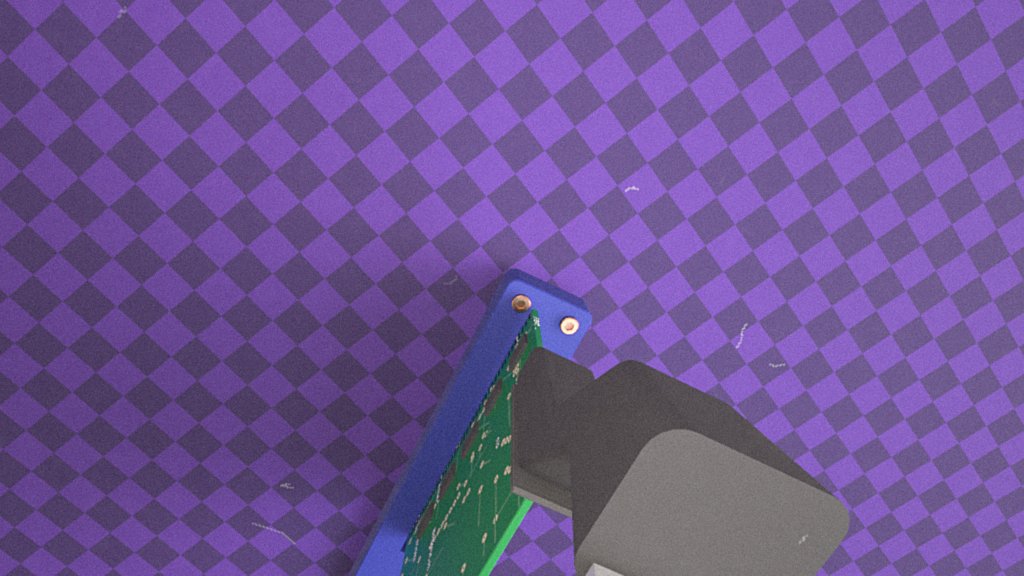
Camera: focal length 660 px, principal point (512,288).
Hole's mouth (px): (461,446)
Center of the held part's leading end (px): (469,429)
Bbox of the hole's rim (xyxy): [401, 329, 527, 550]
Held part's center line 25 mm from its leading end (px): (464,483)
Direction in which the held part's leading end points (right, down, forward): [-0.01, -0.32, 0.95]
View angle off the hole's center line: 32.8°
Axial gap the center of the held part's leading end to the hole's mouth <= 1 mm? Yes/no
Yes
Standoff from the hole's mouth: 0.6 mm
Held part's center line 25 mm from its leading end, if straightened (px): (468,483)
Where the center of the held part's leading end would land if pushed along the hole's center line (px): (469,428)
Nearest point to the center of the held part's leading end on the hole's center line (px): (461,447)
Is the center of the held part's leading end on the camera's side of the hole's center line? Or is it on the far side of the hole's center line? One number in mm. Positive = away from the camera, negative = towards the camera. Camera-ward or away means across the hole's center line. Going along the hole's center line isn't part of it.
-5.7
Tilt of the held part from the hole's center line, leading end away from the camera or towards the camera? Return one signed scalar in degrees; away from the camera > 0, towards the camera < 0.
0.5
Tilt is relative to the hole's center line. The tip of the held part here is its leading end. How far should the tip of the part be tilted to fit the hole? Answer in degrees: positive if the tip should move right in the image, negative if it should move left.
-2.7°
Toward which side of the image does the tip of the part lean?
Right
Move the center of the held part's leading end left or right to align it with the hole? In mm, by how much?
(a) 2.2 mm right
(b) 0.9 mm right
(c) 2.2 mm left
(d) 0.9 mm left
c
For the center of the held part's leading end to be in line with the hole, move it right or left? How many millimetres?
2.2 mm left
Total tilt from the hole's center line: 2.7°
